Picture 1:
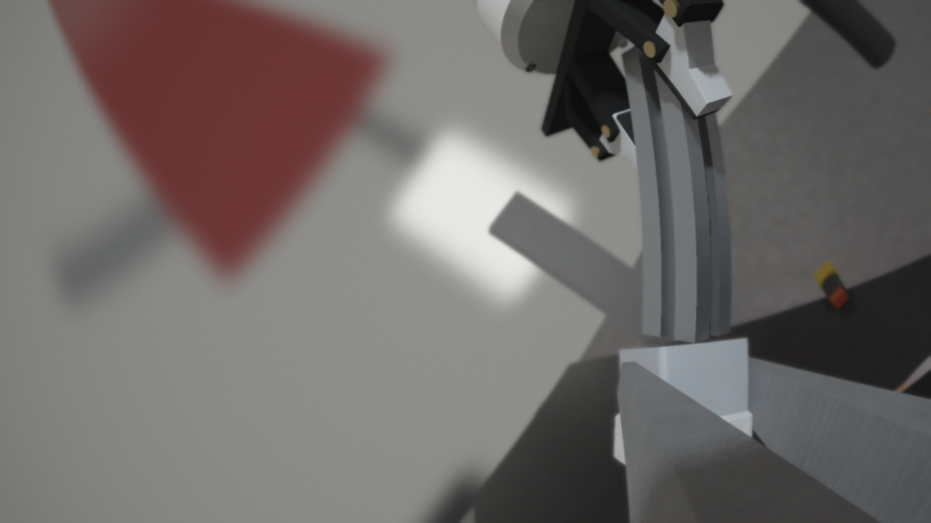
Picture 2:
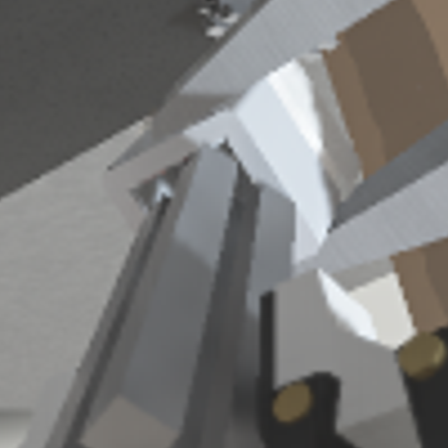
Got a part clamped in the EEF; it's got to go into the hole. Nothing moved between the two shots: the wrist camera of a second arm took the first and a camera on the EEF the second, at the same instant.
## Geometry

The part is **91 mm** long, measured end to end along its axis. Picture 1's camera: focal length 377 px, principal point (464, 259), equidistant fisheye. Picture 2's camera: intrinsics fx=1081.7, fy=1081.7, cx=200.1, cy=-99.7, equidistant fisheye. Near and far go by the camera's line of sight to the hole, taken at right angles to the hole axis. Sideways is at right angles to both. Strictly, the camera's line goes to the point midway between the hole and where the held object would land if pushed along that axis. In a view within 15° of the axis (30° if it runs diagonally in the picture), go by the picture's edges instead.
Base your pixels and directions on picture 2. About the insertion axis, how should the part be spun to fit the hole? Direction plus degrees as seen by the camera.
CW 22°
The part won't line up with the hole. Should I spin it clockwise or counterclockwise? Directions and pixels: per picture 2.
Spin it 22° clockwise.
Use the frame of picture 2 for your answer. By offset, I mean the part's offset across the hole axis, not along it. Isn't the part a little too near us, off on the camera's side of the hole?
Yes
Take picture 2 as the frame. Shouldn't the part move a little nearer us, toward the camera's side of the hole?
No
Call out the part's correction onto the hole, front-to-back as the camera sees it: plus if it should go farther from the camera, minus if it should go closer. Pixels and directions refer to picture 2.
+3.3 mm
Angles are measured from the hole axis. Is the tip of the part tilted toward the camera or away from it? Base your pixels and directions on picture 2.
away
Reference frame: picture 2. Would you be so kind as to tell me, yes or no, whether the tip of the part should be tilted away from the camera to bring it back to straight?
No
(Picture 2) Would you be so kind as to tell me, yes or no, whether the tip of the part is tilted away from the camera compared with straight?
Yes
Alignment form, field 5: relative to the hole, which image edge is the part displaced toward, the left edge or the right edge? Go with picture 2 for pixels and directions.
Right edge
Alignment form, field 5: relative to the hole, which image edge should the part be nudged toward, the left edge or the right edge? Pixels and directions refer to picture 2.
Left edge
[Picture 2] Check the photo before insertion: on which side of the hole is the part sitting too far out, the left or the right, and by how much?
The right, 1.5 mm
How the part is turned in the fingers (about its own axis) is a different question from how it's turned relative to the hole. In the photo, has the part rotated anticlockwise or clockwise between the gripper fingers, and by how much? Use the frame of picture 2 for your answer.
It has rotated 22° anticlockwise between the fingers.
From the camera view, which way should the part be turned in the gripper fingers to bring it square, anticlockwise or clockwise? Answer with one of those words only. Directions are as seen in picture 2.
clockwise
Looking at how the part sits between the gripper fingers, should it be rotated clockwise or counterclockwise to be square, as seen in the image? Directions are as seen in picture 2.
Clockwise
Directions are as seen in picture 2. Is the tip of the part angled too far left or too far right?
Too far left
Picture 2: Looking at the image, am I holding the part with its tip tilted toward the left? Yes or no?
Yes
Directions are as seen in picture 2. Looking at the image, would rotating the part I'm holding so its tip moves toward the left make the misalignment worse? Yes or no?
Yes
